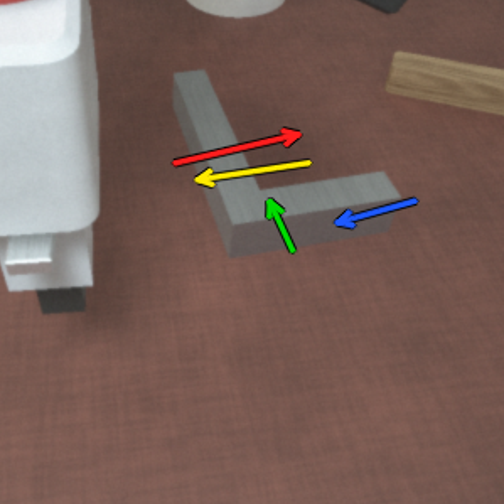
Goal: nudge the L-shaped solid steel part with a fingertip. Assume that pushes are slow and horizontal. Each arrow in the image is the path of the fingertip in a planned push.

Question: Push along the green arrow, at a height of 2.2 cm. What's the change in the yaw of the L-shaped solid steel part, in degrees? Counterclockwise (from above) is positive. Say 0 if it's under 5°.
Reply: 0
